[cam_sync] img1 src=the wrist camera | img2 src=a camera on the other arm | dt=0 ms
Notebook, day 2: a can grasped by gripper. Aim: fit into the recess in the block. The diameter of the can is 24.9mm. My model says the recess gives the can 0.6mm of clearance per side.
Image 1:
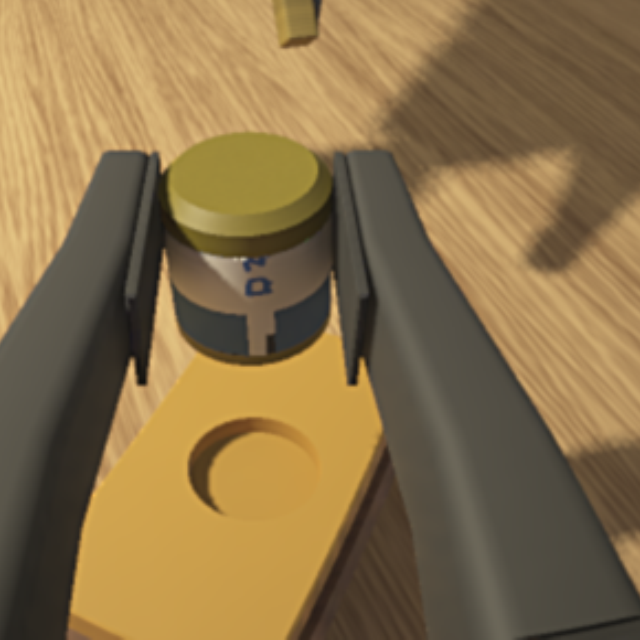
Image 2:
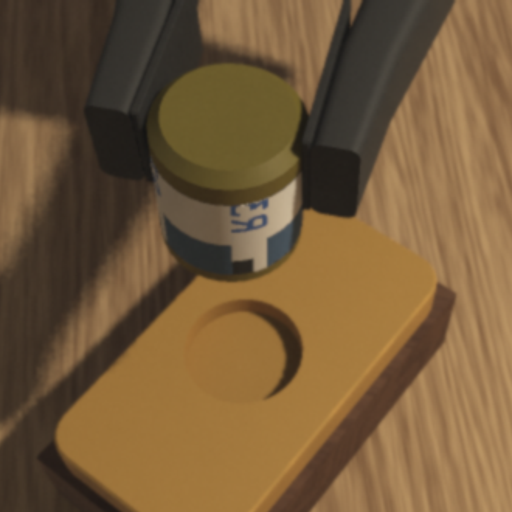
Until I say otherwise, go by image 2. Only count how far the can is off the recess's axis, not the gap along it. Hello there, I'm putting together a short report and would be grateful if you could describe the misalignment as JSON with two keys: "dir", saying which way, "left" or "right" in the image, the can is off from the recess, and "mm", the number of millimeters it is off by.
{"dir": "right", "mm": 0.6}

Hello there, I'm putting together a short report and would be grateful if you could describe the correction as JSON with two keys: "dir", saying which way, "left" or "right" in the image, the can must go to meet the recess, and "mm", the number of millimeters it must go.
{"dir": "left", "mm": 0.6}
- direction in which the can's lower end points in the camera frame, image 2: [-0.04, 0.45, 0.89]
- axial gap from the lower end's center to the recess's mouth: 43.3 mm
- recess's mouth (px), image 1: [254, 466]
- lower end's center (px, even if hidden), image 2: [232, 229]
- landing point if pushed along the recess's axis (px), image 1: [252, 470]

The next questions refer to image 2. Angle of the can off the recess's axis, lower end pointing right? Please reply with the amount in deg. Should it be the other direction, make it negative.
-2.8

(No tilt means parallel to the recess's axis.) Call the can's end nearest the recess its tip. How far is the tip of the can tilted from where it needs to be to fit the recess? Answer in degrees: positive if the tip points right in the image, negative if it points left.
-2.8°
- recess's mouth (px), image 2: [243, 350]
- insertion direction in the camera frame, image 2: [0.01, 0.46, 0.89]
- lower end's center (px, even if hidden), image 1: [253, 318]
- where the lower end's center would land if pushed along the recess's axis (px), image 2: [245, 346]
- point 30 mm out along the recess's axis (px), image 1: [255, 368]
